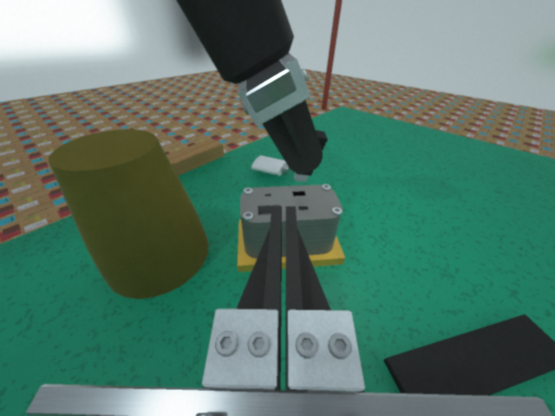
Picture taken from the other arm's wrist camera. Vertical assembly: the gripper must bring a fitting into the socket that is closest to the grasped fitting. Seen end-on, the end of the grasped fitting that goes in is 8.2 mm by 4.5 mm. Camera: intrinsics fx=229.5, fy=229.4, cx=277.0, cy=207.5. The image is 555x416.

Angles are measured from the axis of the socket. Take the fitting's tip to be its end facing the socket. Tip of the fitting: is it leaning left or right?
Left.
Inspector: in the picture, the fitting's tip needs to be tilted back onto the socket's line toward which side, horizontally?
Right
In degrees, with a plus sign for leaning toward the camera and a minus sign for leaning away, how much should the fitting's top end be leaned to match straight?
-7°
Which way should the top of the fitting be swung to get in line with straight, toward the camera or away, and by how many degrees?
Away from the camera, 7°
